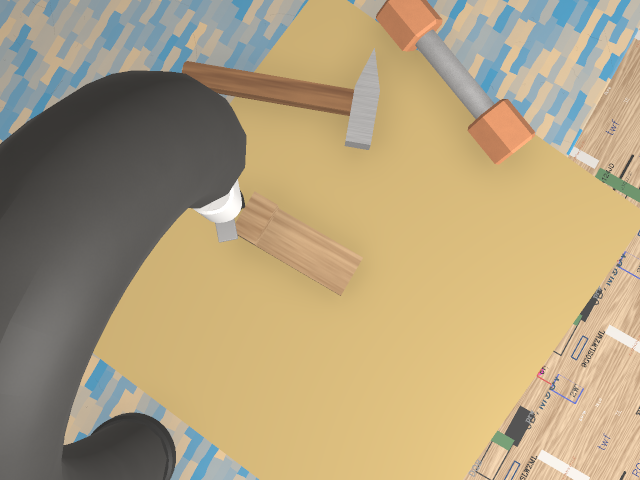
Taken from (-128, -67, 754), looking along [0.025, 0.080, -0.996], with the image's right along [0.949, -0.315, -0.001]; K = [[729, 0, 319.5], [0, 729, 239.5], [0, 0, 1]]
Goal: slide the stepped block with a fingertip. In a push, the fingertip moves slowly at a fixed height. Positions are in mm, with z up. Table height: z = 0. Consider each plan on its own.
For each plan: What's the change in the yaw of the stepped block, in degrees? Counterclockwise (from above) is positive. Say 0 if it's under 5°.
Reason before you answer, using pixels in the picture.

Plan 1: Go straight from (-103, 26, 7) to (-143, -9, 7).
Center of mass: (287, 238)
Path: (315, 208) to (289, 252)
Looking along the push, its line passes 8 mm left of the center of mass.
Pushing on the left turns it clockwise.
Answer: -32

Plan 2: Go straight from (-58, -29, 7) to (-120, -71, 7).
Center of mass: (287, 238)
Path: (373, 244) to (329, 302)
Looking along the push, its line passes 74 mm left of the center of mass.
Pushing on the left turns it clockwise.
Answer: -39

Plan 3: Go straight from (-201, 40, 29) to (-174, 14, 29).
Center of mass: (287, 238)
Path: (218, 222) to (251, 238)
Looking along the push, its line passes 16 mm right of the center of mass.
Pushing on the right turns it counterclockwise.
Answer: 11

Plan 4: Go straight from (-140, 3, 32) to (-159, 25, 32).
Center of mass: (287, 238)
Path: (288, 238) to (261, 223)
The line of the push goes through the center of mass.
That leaves almost no lever to turn it.
Answer: 0

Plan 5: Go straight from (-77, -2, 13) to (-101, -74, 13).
Center of mass: (287, 238)
Path: (347, 225) to (348, 300)
Looking along the push, its line passes 62 mm left of the center of mass.
Pushing on the left turns it clockwise.
Answer: -29

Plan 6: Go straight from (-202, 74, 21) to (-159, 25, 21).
Center of mass: (287, 238)
Path: (208, 192) to (263, 224)
The line of the push goes through the center of mass.
That leaves almost no lever to turn it.
Answer: 0
